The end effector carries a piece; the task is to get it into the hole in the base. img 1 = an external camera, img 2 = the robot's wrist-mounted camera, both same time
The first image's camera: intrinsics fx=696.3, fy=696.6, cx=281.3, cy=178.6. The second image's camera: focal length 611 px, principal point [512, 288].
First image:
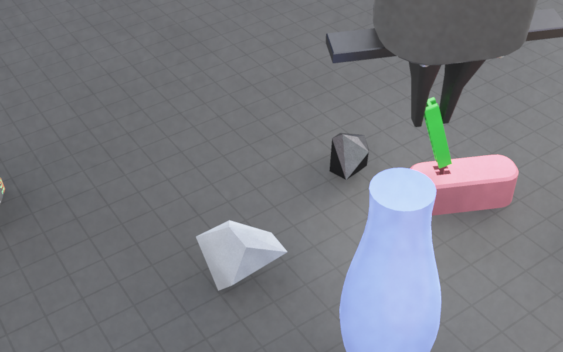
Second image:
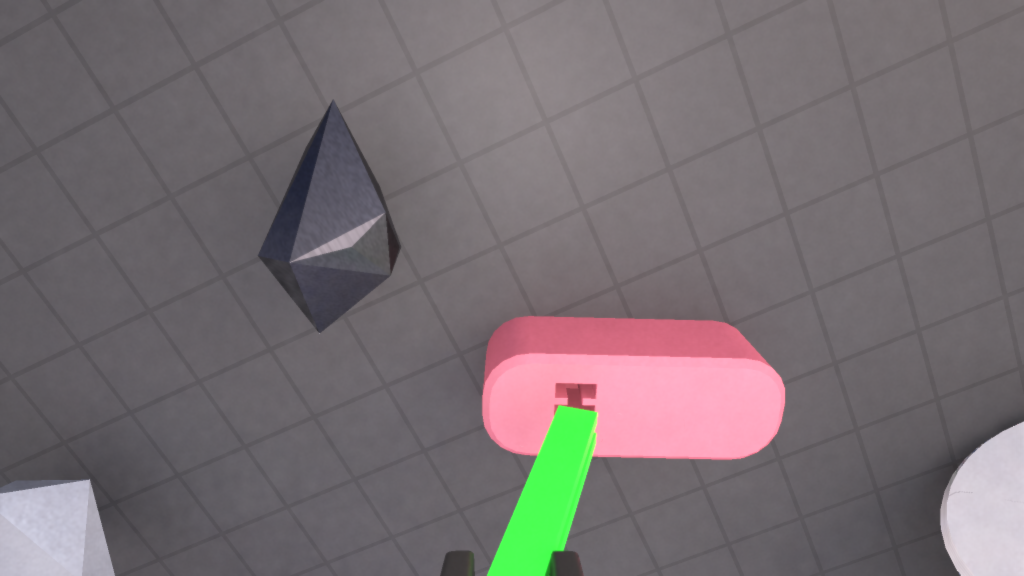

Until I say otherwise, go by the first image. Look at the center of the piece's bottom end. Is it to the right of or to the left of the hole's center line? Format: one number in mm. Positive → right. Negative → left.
0
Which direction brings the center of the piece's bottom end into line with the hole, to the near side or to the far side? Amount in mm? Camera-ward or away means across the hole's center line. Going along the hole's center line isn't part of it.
Far side, 1 mm
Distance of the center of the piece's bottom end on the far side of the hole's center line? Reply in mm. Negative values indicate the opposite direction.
-1
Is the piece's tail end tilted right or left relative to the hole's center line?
Left
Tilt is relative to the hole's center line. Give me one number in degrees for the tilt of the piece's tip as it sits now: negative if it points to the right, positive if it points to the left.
-14°
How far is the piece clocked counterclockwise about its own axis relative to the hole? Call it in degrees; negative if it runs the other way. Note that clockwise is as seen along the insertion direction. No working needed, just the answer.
+2
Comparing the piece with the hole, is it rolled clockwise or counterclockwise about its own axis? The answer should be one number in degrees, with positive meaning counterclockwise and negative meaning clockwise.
+2
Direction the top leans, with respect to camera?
Toward the camera.
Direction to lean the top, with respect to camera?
Away from the camera.
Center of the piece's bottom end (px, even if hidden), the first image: [443, 161]
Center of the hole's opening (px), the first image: [441, 169]
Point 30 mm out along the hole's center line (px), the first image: [448, 126]
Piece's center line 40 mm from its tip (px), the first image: [431, 113]
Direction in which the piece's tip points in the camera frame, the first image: [0.32, 0.60, 0.73]
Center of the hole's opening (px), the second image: [575, 402]
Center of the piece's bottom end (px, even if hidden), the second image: [577, 423]
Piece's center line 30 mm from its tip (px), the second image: [533, 547]
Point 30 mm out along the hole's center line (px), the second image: [595, 500]
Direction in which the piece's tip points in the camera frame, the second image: [0.31, -0.42, 0.85]
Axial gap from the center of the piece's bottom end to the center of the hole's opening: 6 mm
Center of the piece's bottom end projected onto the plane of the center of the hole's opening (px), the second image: [574, 405]
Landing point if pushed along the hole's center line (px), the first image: [442, 170]
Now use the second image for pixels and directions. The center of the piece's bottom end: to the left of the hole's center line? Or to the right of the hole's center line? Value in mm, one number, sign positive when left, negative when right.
0
